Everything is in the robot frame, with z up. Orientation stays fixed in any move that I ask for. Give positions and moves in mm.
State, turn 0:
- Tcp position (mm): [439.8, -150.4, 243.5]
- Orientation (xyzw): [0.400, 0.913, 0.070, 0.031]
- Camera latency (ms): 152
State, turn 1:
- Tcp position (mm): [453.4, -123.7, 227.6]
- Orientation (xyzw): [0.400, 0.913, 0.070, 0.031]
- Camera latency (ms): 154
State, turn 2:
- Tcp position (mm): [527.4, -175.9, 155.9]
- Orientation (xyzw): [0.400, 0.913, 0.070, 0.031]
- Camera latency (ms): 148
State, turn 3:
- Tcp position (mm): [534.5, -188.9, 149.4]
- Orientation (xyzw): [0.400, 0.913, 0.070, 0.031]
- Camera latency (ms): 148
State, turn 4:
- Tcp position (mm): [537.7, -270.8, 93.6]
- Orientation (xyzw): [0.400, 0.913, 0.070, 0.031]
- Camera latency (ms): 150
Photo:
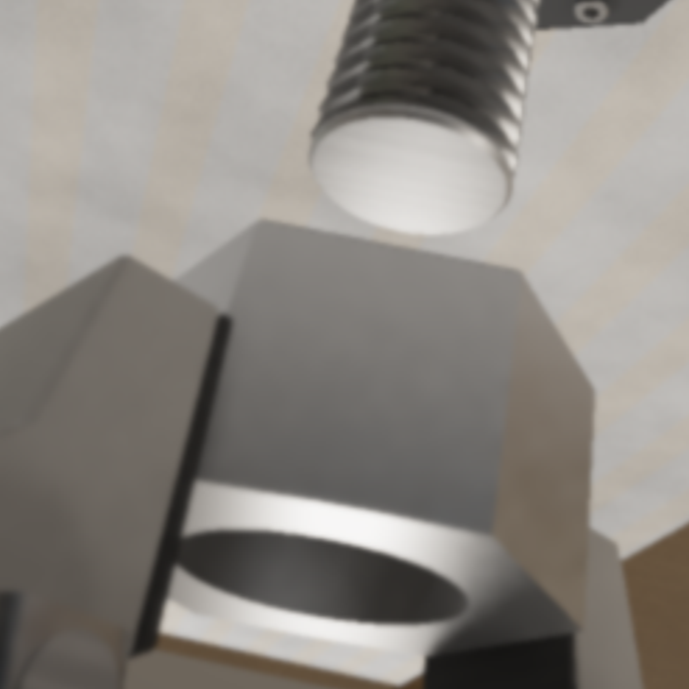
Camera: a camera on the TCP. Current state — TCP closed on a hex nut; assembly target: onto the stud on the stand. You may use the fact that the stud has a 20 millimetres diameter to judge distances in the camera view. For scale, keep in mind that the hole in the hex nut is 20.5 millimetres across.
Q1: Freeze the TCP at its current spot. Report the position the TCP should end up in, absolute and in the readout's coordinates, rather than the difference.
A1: [537.7, -270.8, 93.6]
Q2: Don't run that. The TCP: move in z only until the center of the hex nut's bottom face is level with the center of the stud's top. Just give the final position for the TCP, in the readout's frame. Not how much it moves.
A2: [537.7, -270.8, 77.8]
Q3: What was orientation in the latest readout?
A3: [0.400, 0.913, 0.070, 0.031]
